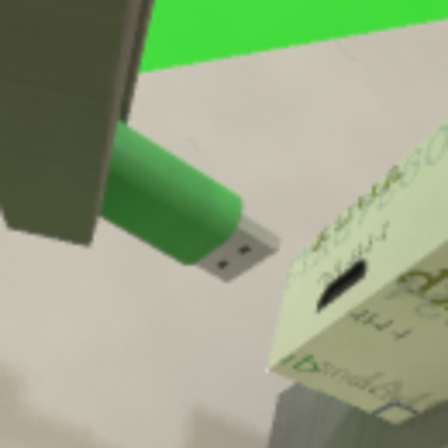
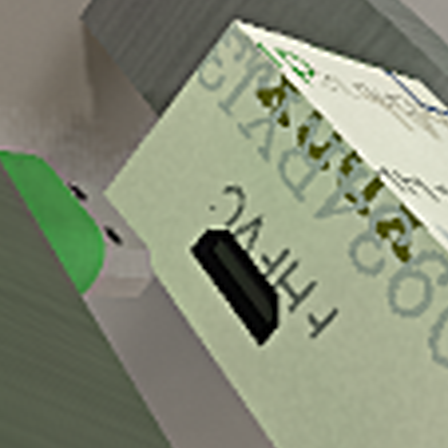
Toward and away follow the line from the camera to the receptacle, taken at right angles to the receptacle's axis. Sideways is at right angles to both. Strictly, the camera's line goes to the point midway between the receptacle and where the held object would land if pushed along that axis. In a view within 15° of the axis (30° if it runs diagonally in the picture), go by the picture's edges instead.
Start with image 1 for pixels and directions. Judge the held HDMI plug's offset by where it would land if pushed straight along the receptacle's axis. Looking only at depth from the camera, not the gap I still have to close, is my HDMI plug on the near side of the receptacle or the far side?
It's on the far side.

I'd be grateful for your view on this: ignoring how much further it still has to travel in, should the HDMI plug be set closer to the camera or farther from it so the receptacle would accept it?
closer

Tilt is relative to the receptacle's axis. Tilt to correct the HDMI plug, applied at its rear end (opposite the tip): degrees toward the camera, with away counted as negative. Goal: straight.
-8°

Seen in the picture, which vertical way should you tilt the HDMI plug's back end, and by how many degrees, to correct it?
Down, 5°

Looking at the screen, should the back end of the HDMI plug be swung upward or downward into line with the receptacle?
downward

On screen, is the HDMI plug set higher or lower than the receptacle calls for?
lower

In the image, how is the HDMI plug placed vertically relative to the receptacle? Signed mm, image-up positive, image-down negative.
-2.0 mm

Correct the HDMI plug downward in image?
No
